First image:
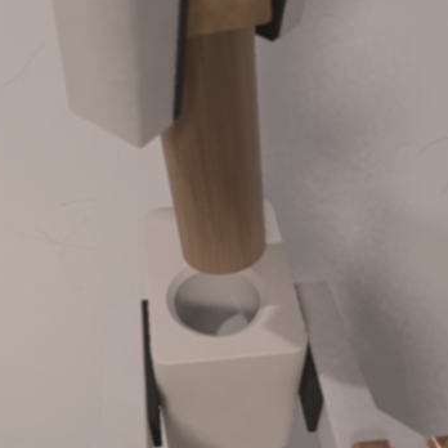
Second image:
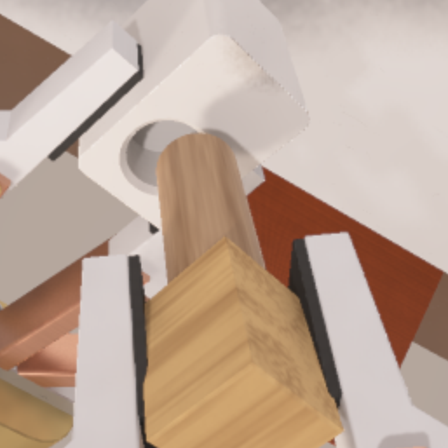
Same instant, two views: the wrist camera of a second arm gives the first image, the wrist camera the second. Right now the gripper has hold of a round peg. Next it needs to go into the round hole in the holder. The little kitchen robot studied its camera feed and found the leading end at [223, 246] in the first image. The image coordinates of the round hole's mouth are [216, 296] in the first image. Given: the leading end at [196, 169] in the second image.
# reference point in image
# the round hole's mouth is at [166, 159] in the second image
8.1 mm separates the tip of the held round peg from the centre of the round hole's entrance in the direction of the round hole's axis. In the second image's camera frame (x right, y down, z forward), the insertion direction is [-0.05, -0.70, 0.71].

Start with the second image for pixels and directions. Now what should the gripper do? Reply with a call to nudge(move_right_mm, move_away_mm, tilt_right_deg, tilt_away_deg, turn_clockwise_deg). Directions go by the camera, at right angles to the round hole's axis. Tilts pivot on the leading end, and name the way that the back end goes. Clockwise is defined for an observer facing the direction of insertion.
nudge(-6.2, 2.2, -2, 7, 0)
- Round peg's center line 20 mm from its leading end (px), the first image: [213, 160]
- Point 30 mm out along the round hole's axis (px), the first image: [214, 180]
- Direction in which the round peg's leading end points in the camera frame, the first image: [0.14, 0.69, 0.71]
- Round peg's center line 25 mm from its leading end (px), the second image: [208, 234]
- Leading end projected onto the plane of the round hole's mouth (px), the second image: [193, 147]
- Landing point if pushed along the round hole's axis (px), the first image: [223, 273]
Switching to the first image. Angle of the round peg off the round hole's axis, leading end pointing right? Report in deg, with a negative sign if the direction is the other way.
5
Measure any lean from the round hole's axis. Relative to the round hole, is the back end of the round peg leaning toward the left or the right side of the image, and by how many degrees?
Toward the left side, 5 degrees
